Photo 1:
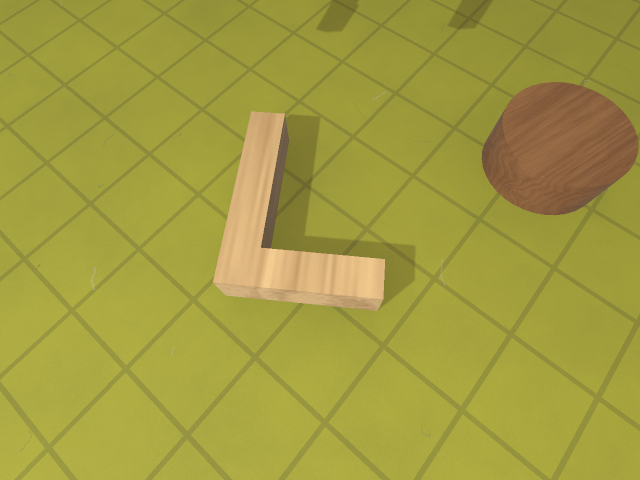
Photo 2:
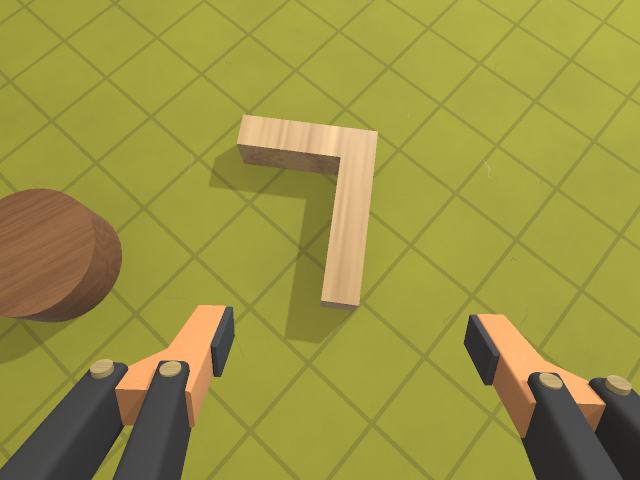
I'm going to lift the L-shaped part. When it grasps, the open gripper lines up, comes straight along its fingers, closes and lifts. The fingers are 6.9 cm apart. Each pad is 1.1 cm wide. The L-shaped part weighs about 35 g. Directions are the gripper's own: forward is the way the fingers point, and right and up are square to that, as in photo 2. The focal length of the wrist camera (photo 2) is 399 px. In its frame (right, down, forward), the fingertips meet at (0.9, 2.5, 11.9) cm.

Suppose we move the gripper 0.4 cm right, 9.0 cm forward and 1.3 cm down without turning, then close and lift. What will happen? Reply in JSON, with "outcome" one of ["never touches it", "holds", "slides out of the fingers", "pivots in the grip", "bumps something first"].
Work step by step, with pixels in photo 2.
Open fingertips: (280, 240) and (413, 244)
Their height above the table: 0.9 cm
Way in: clear.
The fingers overlap it by 2.1 cm from their tips.
Width at the pads: 1.9 cm
Once gripped, the pads press on it head-on.
Weight: about 35 g
Center of mass: (327, 190)
The pads can hold that.
Answer: {"outcome": "holds"}
